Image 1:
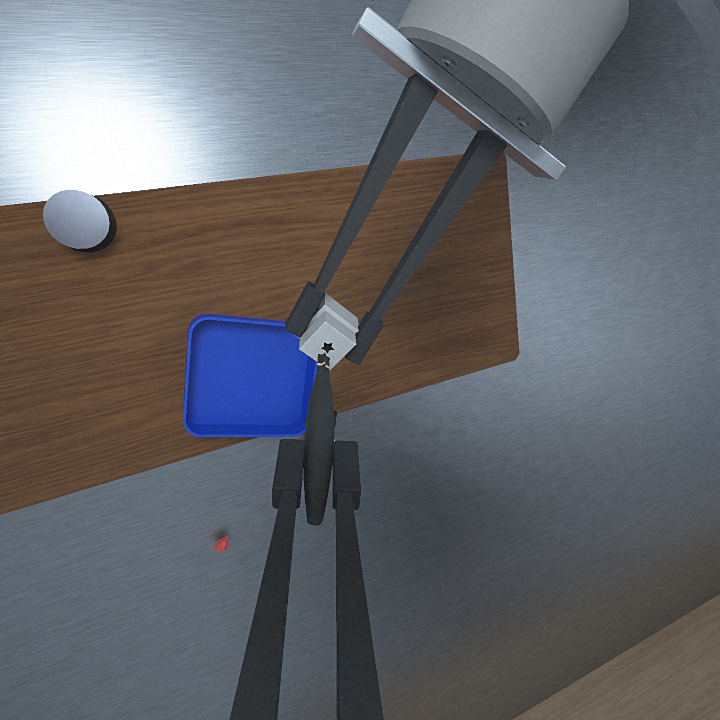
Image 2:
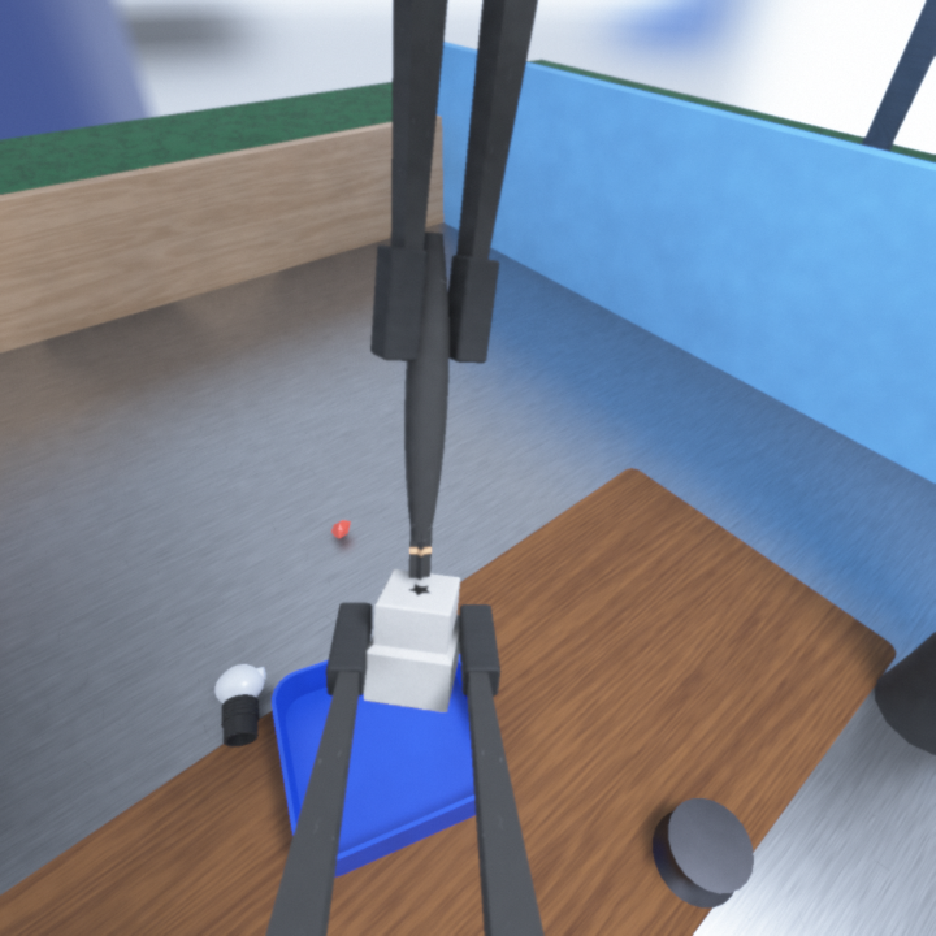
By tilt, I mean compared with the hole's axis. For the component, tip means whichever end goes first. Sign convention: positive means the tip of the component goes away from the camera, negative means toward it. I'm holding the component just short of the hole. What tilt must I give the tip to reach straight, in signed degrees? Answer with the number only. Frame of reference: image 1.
5
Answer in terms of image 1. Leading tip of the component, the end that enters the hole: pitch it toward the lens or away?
Away
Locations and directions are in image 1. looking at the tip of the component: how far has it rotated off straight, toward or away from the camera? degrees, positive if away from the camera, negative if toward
-5°
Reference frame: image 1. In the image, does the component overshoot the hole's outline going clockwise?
No.
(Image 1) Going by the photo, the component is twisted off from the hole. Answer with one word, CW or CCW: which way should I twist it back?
CW
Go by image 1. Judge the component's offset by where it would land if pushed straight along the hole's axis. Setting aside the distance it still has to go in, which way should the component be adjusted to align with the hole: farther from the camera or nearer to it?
Nearer
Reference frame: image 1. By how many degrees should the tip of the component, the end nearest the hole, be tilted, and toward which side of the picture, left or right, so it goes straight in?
2° to the left
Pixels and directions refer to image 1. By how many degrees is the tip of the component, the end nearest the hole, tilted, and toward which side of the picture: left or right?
2° to the right
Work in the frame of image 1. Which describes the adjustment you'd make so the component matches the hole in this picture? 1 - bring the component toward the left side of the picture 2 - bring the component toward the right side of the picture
2
